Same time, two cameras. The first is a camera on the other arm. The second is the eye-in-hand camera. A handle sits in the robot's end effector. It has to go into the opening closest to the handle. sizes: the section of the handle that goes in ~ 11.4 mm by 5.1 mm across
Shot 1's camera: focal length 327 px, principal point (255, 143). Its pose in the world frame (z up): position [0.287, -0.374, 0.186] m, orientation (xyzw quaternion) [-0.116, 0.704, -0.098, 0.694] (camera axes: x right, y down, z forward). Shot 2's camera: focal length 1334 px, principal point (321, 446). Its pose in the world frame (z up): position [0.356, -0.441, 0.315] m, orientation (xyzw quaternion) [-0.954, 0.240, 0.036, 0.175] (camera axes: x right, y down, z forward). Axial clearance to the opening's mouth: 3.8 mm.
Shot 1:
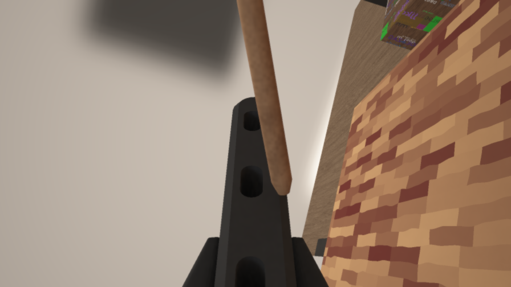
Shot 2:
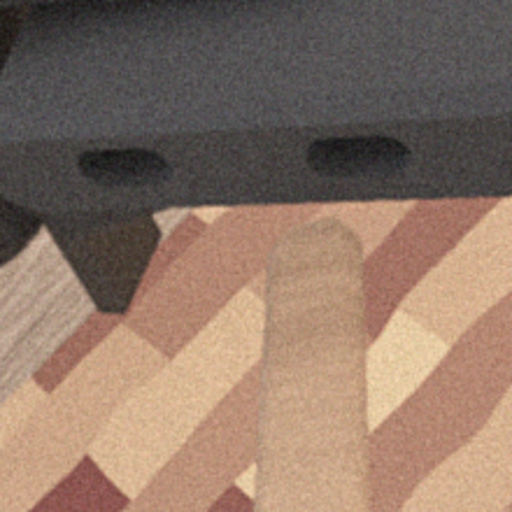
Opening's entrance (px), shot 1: (251, 180)
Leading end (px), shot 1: (283, 188)
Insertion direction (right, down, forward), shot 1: [0.00, 0.79, 0.61]
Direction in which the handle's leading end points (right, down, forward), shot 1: [0.18, 0.91, 0.37]
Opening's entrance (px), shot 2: (357, 157)
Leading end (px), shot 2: (315, 231)
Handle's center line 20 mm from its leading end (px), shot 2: (313, 338)
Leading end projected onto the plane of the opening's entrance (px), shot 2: (322, 208)
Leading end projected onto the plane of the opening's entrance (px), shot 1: (282, 198)

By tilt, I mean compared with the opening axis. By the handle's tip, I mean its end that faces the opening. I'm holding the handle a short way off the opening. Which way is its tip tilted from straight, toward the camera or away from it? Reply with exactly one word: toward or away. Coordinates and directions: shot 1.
toward

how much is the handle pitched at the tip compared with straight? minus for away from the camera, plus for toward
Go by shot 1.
+15°

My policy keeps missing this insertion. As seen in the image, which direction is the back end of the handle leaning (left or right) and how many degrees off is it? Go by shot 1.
Left, 11 degrees

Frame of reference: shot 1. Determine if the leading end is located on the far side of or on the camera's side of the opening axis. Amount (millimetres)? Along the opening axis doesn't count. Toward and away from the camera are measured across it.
6.3 mm to the camera's side

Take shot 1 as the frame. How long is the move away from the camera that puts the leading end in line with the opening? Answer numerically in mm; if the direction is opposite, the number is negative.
6.3

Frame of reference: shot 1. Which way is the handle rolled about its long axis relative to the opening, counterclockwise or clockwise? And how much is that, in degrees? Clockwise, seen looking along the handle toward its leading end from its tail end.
2° counterclockwise
